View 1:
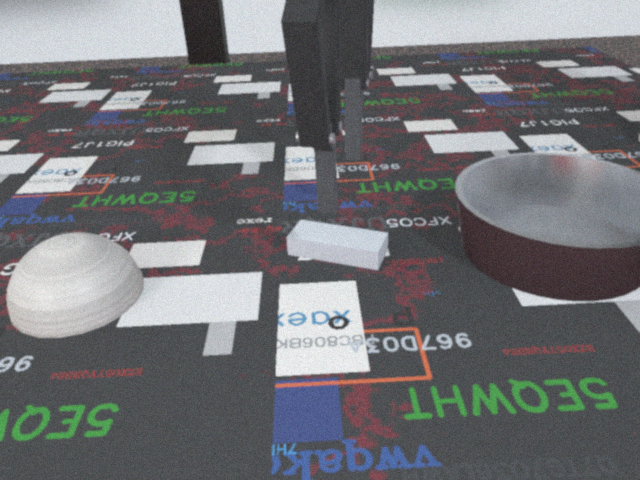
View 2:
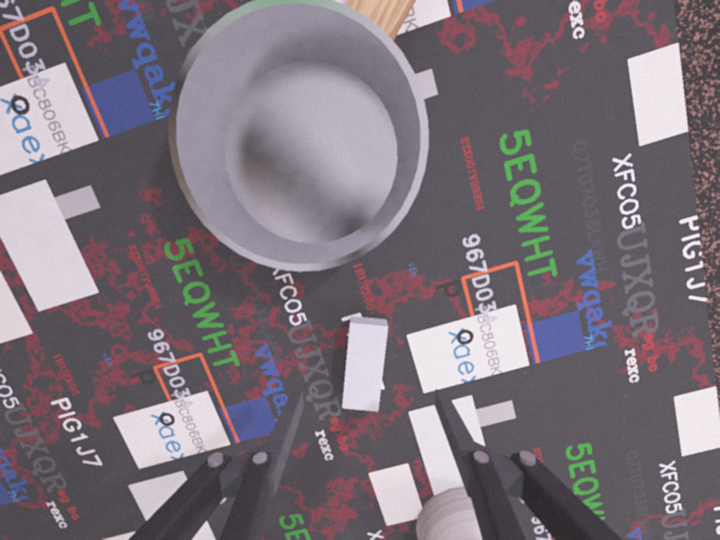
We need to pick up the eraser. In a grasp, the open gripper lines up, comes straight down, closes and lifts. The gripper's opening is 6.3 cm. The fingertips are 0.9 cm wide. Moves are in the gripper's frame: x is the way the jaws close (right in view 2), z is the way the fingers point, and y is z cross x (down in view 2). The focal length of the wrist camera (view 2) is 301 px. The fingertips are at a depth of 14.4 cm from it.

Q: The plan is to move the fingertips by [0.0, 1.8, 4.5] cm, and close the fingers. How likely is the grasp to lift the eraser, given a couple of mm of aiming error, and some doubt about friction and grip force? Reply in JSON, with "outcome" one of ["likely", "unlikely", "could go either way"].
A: {"outcome": "likely"}
